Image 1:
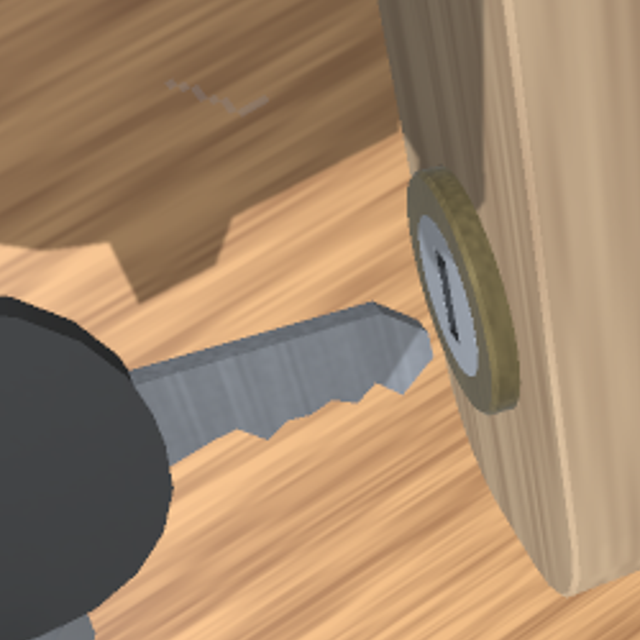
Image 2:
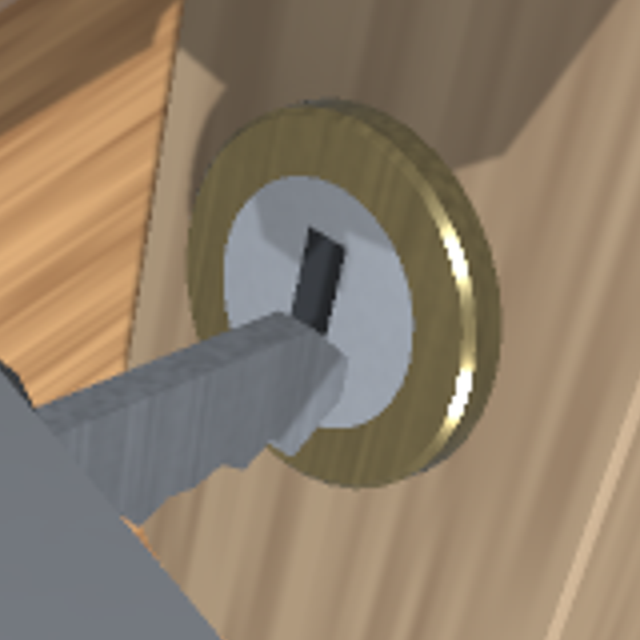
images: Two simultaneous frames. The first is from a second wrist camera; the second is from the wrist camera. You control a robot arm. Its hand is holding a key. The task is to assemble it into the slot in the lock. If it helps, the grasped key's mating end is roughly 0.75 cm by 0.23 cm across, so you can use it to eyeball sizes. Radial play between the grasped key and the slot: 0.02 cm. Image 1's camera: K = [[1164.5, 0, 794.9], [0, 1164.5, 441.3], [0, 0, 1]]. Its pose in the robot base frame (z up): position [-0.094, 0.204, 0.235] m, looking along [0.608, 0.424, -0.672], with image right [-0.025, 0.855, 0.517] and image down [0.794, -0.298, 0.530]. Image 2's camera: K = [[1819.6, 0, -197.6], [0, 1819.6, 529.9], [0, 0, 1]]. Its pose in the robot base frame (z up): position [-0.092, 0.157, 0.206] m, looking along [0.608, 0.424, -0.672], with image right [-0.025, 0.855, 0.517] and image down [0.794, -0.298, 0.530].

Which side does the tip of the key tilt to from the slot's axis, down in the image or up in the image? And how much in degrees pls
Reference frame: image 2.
Up, 3°

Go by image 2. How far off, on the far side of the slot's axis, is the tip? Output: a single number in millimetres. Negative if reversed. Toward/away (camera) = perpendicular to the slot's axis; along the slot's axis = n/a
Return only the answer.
-3.2

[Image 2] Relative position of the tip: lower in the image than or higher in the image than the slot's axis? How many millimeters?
Lower, 3.4 mm

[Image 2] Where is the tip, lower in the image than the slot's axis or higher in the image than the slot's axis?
Lower

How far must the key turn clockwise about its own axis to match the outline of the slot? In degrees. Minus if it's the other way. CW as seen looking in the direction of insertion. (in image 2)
+2

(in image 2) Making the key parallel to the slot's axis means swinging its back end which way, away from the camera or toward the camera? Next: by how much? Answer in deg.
Away, 2°
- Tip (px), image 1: (425, 338)
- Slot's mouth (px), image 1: (447, 297)
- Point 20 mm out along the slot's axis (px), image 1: (184, 362)
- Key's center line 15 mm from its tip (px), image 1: (225, 399)
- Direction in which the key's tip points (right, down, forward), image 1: [0.83, -0.34, 0.45]
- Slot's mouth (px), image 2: (313, 304)
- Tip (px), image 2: (328, 368)
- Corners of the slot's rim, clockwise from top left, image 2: (309, 225), (347, 247), (316, 380), (281, 356)
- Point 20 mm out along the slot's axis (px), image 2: (5, 406)
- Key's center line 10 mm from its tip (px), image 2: (181, 431)
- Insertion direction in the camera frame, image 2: [0.86, -0.30, 0.42]
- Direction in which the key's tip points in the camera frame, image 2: [0.83, -0.34, 0.45]
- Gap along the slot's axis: 3.3 mm
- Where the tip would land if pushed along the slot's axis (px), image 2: (375, 351)
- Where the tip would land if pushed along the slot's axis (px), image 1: (467, 327)

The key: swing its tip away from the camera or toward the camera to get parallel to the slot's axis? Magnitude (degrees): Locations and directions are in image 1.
Toward, 2°

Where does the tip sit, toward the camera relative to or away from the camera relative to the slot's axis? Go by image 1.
Toward
